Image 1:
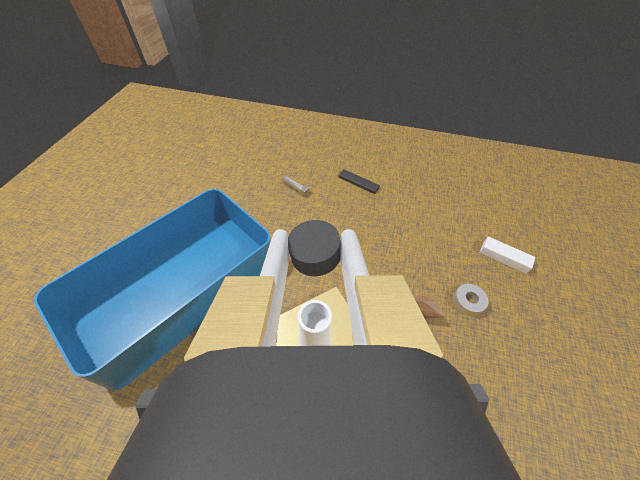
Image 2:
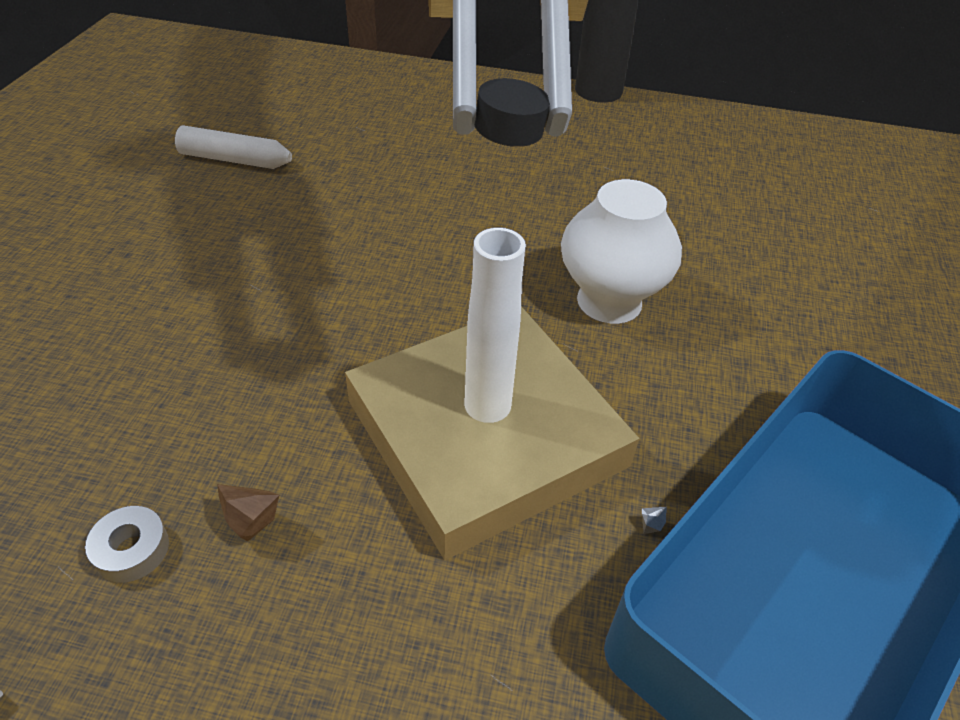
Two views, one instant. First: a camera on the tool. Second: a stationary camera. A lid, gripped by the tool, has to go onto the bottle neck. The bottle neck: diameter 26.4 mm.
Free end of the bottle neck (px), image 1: (314,315)
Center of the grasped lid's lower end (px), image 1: (316,254)
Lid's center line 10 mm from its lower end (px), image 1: (314,245)
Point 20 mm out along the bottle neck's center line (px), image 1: (314,304)
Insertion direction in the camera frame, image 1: [-0.02, 0.60, 0.80]
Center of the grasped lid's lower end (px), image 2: (508,127)
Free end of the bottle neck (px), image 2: (499,243)
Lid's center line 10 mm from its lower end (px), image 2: (512,106)
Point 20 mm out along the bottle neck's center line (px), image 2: (502,210)
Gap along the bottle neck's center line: 70.6 mm
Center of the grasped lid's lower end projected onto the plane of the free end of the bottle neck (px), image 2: (499,254)
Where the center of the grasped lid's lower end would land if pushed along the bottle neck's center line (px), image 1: (315,304)
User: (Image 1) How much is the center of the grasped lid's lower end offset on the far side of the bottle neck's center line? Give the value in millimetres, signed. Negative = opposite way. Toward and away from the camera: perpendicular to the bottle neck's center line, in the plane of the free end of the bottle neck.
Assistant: 9.5
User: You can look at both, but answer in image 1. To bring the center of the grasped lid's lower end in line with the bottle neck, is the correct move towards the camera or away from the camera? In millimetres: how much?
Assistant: Towards, 9.5 mm
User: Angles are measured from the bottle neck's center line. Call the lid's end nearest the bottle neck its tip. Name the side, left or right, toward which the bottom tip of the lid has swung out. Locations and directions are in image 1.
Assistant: right
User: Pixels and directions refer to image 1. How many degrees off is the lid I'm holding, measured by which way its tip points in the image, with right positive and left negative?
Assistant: 6°
